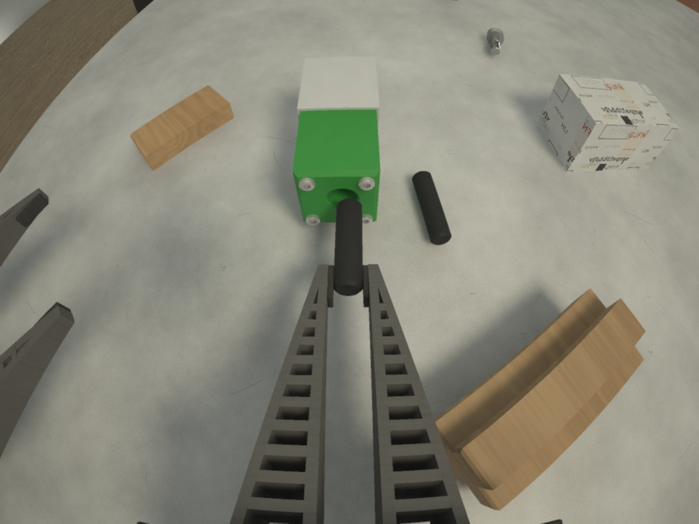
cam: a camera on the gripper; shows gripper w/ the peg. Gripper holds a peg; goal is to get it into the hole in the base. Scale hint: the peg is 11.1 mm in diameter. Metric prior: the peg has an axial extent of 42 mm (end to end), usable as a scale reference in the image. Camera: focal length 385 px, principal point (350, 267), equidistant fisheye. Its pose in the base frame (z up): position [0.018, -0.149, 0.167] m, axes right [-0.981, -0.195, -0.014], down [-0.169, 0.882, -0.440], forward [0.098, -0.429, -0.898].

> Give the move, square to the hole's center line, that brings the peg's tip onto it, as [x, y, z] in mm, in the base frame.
[3.0, 0.6, -0.9]
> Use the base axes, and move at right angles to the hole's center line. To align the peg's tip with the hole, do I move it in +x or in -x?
+x
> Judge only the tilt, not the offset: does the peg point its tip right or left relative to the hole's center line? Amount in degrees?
right, 1 degree
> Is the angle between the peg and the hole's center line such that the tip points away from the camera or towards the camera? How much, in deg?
away, 6 degrees
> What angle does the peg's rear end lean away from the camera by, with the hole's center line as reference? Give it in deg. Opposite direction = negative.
-6
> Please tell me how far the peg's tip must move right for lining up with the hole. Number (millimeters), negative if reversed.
-3
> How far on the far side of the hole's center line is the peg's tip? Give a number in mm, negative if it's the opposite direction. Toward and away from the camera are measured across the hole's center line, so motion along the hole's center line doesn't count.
-1
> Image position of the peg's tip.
(349, 205)
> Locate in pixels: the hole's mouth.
(342, 198)
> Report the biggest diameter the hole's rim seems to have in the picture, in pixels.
30 px
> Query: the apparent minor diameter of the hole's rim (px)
18 px
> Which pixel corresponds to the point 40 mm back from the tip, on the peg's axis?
(348, 286)
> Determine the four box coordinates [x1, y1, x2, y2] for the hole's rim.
[327, 189, 357, 207]
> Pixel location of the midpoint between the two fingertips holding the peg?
(348, 270)
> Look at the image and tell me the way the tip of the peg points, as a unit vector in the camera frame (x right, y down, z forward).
[0.01, -0.85, 0.53]
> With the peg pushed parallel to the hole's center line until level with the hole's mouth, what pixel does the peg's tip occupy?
(349, 197)
